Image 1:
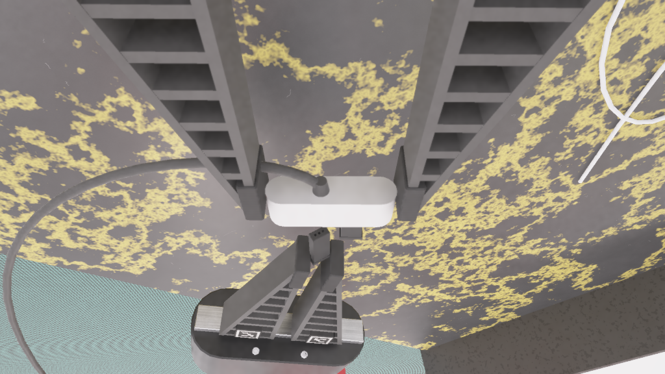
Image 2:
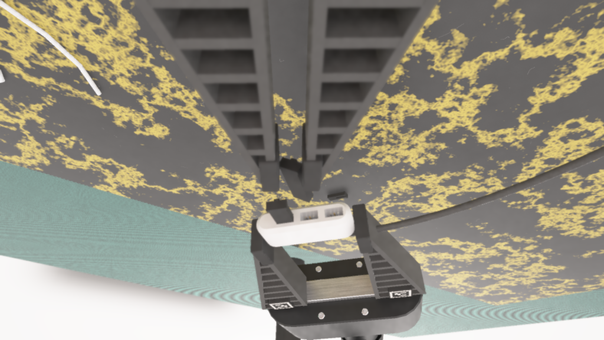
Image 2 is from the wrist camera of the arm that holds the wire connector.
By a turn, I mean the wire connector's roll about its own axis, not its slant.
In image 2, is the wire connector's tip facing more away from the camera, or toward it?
Away
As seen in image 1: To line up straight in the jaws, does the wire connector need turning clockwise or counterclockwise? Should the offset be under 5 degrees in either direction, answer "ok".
Clockwise
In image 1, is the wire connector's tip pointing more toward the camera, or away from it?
Toward
